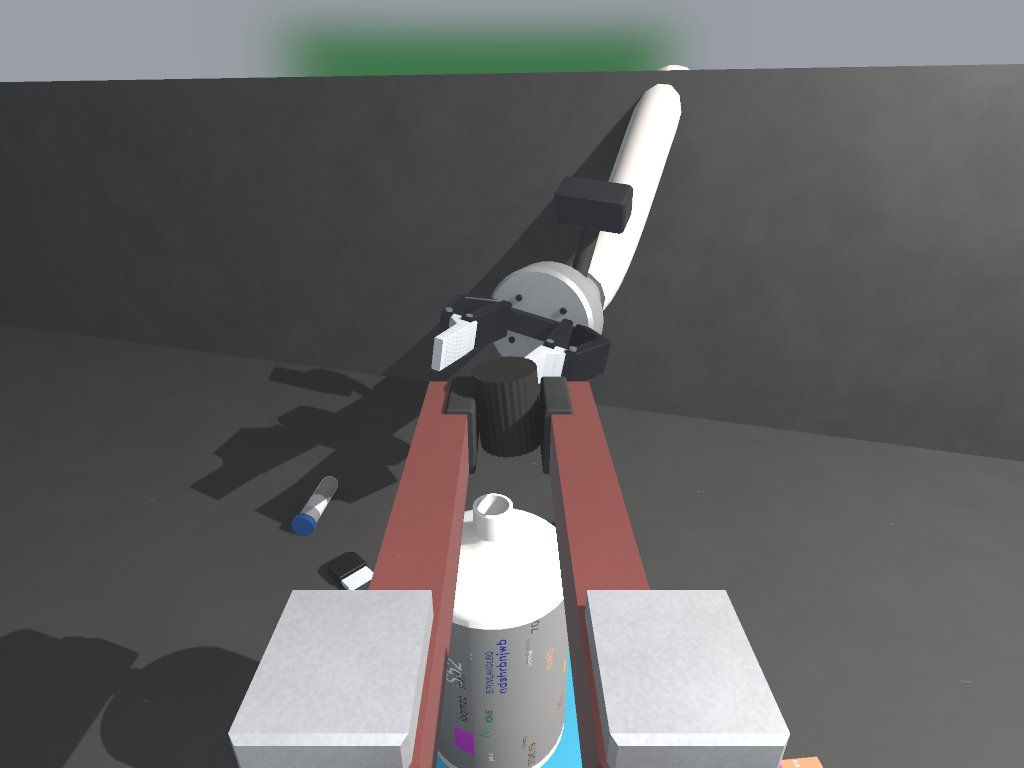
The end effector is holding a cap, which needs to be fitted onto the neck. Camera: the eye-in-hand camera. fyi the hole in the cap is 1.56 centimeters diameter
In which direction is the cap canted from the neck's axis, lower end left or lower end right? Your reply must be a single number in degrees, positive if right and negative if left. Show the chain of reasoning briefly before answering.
Lower end at (511, 440)
20 mm back along its center line: (505, 385)
If it were straight, that would be at (511, 385)
The difference has a component of 6.2 px left
At about 3.18 px/mm, that's 6.2 / 3.18 = 1.9 mm
Its rear end leans asin(1.9 / 20) = 5° that way, so its lower end points right
Answer: +5
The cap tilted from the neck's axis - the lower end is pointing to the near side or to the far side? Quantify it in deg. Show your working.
If it were straight, the cap would be seen about 59° from end-on
It's seen about 60° from end-on
Its rear end leans 60 - 59 = 1° to the far side, so its lower end points to the near side
Answer: near side, 1 deg
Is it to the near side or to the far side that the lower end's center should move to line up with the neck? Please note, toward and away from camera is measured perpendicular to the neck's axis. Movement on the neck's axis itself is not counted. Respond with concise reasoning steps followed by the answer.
Lower end at (511, 440), neck at (492, 505)
Gap along the axis ≈ 30.0 mm
Pushed straight on, it lands at (511, 514)
Its miss has a component of 9.4 px to the near side
Scale that way ≈ 1.75 px/mm
Offset = 9.4 / 1.75 = 5.4 mm
Answer: far side
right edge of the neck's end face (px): (512, 504)
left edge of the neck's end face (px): (472, 505)
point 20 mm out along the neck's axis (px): (492, 457)
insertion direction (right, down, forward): [0.00, 0.90, 0.43]
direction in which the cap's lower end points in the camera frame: [0.10, 0.90, 0.42]
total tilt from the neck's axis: 6 deg
